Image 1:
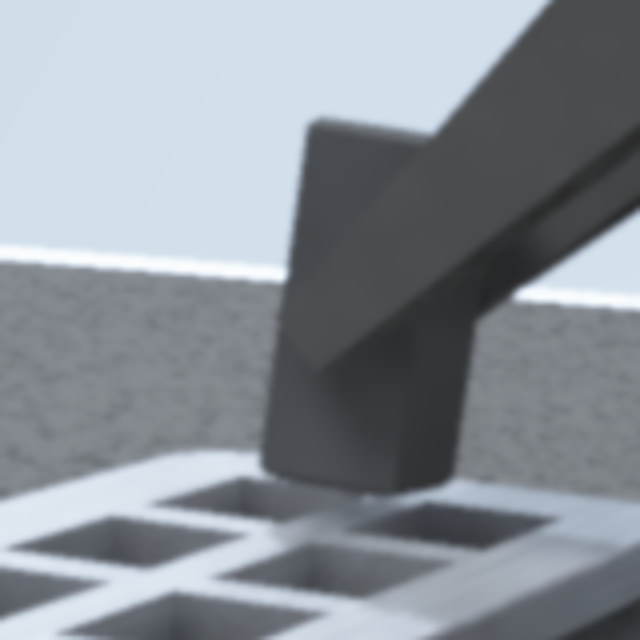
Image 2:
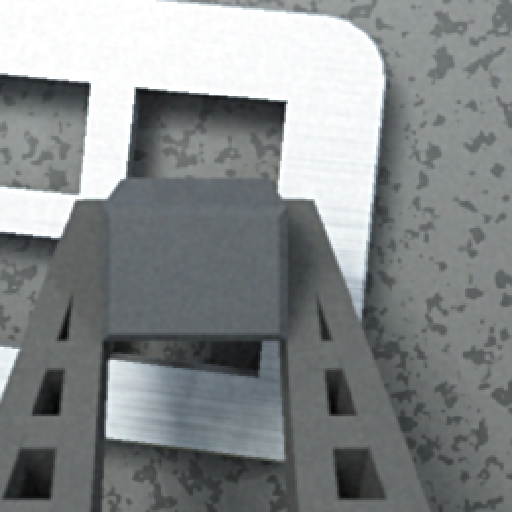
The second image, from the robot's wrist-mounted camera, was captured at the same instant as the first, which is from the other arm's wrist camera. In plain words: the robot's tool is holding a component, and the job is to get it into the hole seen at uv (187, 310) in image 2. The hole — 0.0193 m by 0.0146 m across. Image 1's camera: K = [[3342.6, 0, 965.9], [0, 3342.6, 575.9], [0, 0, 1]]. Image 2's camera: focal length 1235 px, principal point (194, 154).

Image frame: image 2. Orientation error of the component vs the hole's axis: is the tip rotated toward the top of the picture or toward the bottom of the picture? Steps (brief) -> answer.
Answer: Tip at (194, 230)
30 mm back along its center line: (194, 268)
If it were straight, that would be at (163, 246)
The difference has a component of 22.0 px toward the bottom of the picture
At about 10.14 px/mm, that's 22.0 / 10.14 = 2.2 mm
Its back end leans asin(2.2 / 30) = 4° that way, so its tip points toward the top of the picture
Answer: Up
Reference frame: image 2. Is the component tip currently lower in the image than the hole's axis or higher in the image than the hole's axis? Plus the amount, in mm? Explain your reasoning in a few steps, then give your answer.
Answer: Tip at (194, 230), hole at (187, 310)
Gap along the axis ≈ 2.7 mm
Pushed straight in, it lands at (196, 229)
Its miss has a component of 81.2 px toward the top of the picture
Scale that way ≈ 8.0 px/mm
Offset = 81.2 / 8.0 = 10.2 mm
Answer: Higher, 10.2 mm
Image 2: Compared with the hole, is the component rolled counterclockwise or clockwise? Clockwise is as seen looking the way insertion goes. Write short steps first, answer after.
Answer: Across its tip, its midline runs from (129, 230) to (260, 230)
Matched to the hole, that would run from (129, 224) to (259, 237)
So it's rolled about 6° counterclockwise
Answer: Counterclockwise
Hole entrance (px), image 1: (454, 525)
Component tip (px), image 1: (356, 483)
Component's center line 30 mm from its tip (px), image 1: (402, 168)
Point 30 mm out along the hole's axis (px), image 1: (469, 206)
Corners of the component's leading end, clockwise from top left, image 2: (128, 184), (260, 184), (259, 276), (129, 276)
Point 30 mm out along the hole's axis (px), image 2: (156, 345)
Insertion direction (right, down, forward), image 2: [0.10, 0.01, 0.99]
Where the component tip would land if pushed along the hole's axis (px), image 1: (355, 511)
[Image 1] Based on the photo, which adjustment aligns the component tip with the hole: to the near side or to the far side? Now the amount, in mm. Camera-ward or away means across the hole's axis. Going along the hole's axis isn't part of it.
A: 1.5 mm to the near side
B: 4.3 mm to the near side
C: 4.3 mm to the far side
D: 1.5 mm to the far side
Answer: B
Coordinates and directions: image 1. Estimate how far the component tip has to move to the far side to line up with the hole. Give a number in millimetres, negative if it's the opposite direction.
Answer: -4.3
